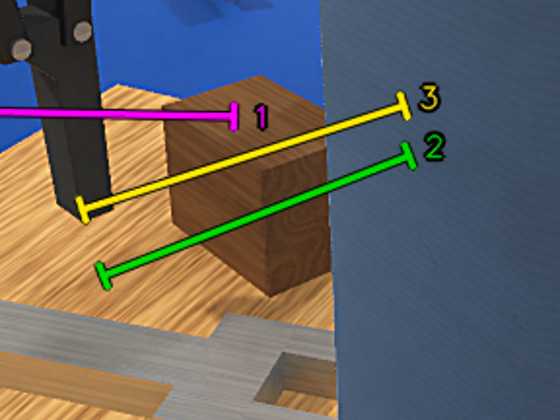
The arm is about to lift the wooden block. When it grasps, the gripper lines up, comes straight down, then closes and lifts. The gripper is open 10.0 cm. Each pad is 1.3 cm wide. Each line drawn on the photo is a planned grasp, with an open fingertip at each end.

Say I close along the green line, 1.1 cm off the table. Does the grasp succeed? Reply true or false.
true
